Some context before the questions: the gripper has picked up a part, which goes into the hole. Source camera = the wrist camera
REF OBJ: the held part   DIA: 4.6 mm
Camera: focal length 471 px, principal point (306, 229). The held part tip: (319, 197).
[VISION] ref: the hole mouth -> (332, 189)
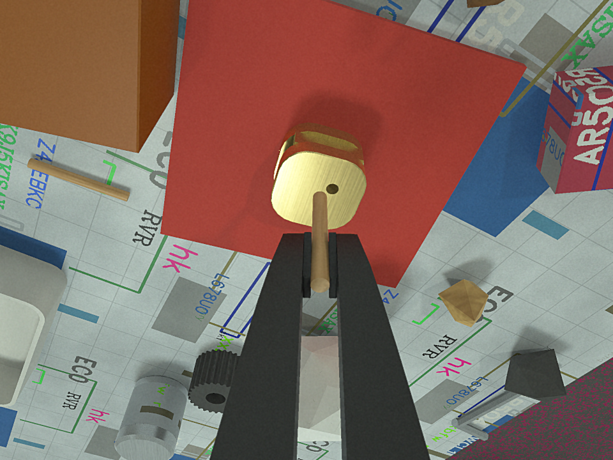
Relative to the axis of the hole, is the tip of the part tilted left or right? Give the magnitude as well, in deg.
0°
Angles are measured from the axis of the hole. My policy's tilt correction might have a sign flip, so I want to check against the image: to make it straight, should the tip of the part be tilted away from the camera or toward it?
The tip should be tilted toward the camera.
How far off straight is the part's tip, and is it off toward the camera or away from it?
7°, away from the camera
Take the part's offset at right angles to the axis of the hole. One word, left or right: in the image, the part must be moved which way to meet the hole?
right
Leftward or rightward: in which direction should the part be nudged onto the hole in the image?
Rightward
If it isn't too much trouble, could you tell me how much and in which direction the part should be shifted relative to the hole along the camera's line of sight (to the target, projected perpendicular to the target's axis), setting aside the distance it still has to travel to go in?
18 mm away from the camera
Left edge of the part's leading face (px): (312, 197)
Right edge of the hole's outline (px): (338, 189)
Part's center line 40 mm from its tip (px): (320, 275)
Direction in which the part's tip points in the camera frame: [0.02, -0.53, 0.84]
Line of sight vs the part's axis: 28°
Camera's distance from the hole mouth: 18.5 cm
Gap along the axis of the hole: 31 mm
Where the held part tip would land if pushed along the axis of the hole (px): (320, 149)
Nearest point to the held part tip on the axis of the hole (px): (333, 239)
